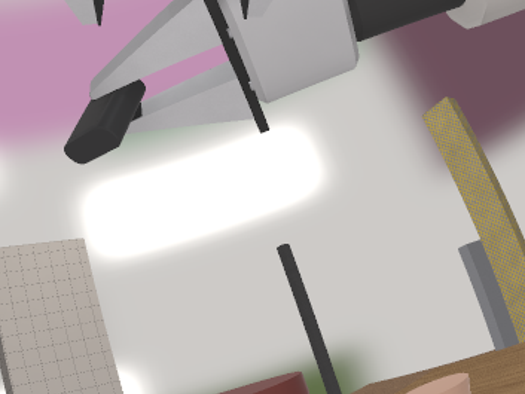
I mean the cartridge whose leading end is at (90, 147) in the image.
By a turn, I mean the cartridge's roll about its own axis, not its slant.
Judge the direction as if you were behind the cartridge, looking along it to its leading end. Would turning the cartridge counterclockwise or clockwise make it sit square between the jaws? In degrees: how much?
counterclockwise, 17 deg

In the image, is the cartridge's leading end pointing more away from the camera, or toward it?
toward
